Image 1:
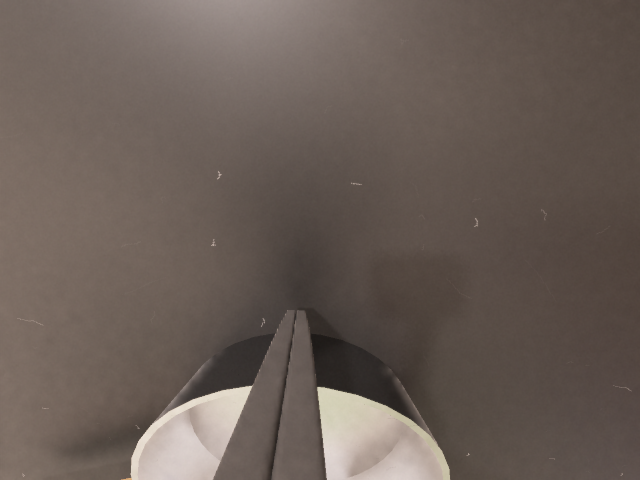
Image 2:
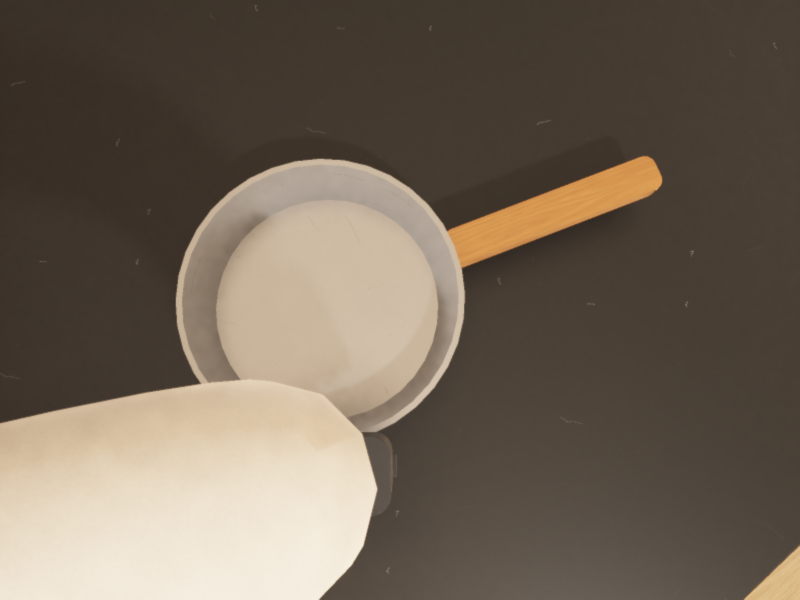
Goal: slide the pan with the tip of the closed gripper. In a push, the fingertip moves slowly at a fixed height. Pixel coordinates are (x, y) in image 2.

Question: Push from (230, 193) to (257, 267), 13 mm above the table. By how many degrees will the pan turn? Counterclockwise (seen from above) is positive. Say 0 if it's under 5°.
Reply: 15
